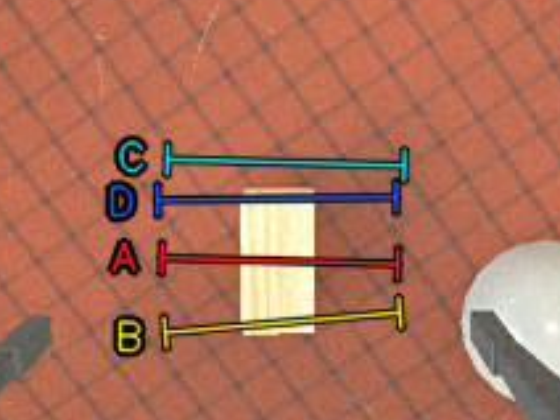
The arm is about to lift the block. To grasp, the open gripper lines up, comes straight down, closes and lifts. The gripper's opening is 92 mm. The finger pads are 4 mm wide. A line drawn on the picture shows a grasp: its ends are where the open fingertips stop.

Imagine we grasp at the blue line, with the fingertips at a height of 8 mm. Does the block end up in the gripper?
Yes.
